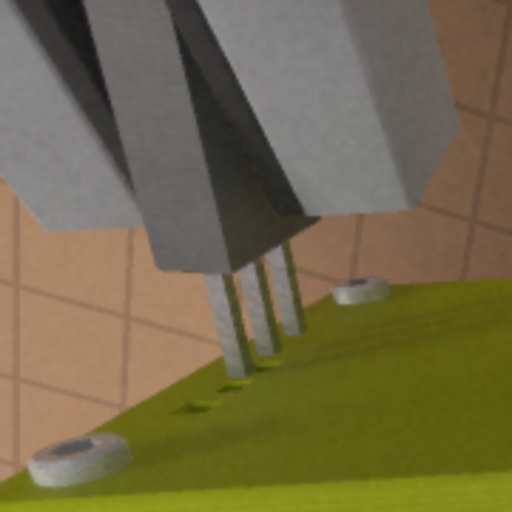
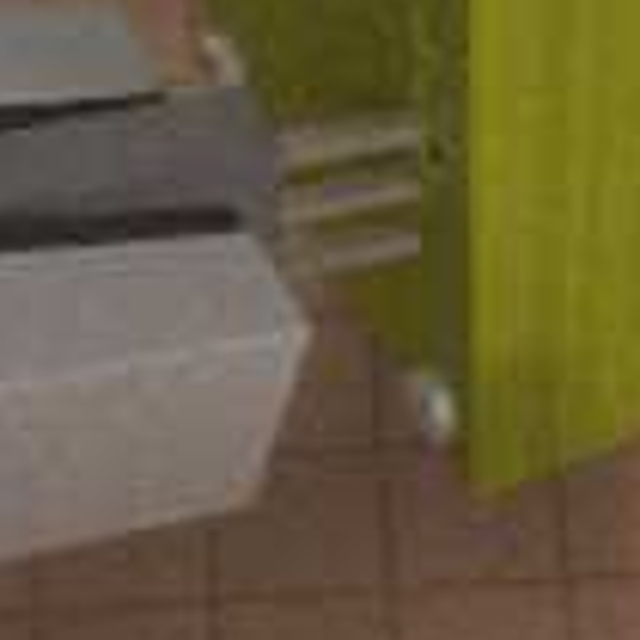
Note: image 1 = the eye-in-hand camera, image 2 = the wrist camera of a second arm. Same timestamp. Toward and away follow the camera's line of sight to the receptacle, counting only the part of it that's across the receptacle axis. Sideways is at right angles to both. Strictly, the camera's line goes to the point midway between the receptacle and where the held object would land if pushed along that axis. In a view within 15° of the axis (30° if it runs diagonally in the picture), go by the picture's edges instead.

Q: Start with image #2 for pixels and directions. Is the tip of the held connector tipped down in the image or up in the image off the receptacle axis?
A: down

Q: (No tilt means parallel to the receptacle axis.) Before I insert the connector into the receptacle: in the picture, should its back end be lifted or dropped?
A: Dropped

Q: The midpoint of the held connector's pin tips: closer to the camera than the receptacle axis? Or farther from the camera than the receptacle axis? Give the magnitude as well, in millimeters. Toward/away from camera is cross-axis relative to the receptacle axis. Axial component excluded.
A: 5 mm farther

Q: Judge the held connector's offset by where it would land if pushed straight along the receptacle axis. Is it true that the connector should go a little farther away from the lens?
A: No

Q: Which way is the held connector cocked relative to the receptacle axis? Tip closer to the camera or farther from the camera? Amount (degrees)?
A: 1.8° closer

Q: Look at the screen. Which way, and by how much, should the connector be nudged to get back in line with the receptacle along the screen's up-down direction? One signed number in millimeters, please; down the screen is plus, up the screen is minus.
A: -5 mm
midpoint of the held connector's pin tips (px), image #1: (270, 352)
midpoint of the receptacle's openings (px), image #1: (230, 386)
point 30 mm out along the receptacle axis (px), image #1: (105, 23)
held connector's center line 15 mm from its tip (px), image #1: (234, 196)
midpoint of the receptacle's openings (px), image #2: (427, 95)
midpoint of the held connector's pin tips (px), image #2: (420, 181)
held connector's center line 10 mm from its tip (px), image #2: (275, 209)
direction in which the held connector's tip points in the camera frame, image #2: [0.95, -0.24, 0.22]
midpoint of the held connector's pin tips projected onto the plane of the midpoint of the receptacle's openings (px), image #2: (429, 177)
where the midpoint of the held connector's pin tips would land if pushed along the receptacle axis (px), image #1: (272, 359)
